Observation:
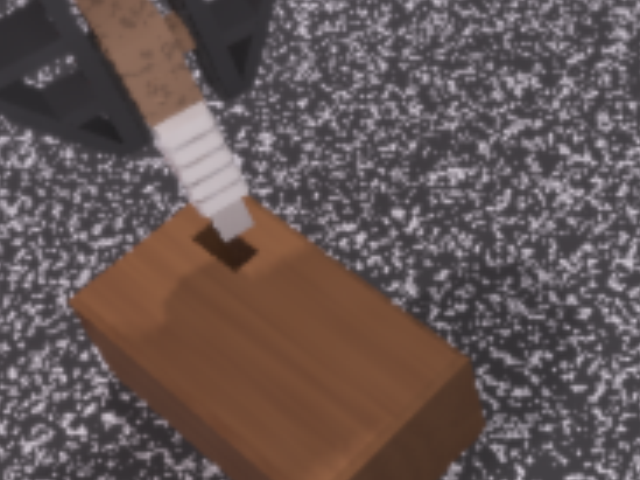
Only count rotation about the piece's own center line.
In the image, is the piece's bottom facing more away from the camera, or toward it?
Away
